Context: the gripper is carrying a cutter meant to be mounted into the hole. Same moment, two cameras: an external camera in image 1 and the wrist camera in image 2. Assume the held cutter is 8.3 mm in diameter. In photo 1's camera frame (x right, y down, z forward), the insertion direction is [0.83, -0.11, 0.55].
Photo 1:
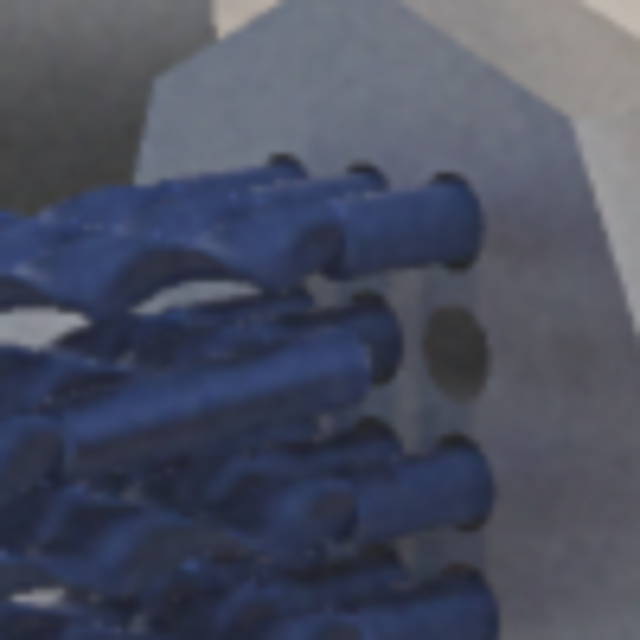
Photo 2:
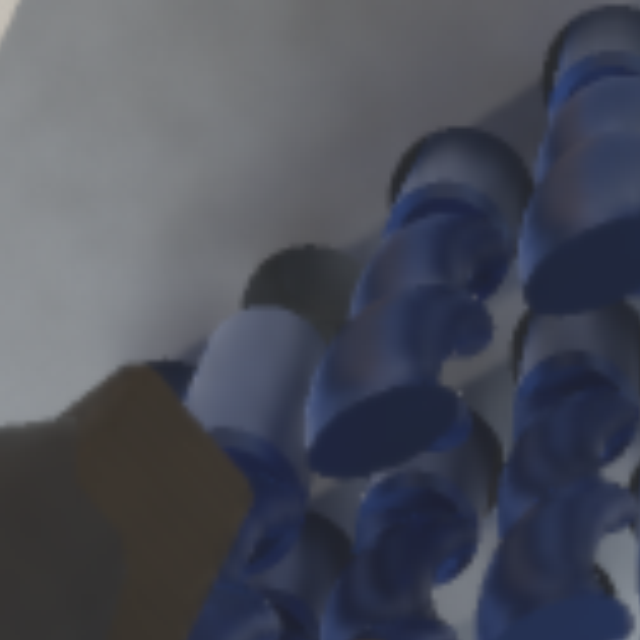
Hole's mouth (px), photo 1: (456, 353)
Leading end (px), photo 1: (350, 363)
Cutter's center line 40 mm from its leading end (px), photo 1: (16, 455)
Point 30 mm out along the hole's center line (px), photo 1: (220, 396)
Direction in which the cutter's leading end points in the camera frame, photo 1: [0.83, -0.18, 0.52]
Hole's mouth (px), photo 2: (314, 318)
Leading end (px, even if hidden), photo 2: (269, 367)
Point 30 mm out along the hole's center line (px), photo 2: (257, 428)
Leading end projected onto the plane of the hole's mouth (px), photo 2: (295, 319)
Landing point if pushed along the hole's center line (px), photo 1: (460, 343)
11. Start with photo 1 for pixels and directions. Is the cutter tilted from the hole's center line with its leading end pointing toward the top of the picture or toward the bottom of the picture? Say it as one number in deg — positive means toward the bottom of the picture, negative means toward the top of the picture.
-4
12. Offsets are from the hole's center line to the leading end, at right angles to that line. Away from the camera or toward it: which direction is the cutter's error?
Toward the camera.
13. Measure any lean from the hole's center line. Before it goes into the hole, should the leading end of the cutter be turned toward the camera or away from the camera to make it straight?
away
